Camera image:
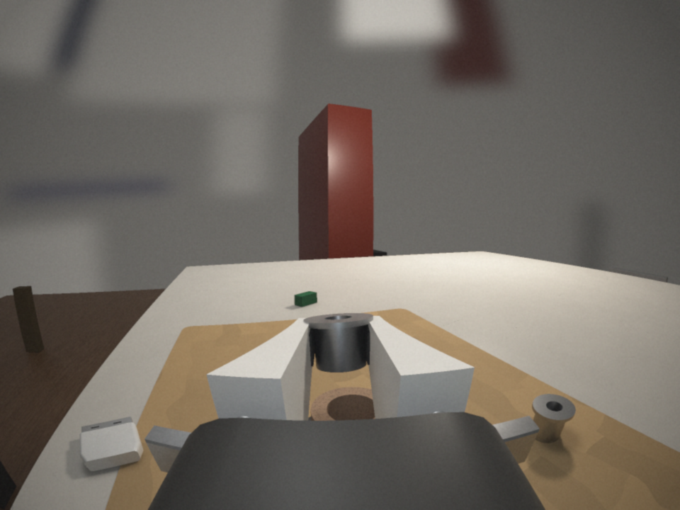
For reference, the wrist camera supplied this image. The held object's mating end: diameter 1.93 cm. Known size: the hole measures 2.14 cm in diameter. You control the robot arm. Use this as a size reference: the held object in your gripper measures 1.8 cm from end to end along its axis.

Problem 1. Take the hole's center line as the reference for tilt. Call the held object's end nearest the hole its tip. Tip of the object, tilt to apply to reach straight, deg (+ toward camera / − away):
-11°
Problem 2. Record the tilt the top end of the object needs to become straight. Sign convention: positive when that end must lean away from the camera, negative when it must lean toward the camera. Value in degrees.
-11°
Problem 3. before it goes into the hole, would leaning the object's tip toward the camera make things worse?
yes
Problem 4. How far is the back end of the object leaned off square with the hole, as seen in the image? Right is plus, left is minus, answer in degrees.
-4°
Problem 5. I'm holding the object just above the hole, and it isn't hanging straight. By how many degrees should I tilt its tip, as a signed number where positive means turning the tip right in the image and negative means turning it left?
-4°
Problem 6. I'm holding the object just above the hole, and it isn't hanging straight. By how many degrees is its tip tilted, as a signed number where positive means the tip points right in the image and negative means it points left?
4°
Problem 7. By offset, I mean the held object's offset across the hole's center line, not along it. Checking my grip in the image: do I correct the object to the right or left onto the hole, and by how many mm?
Right, 4.7 mm
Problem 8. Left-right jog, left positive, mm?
-4.7 mm
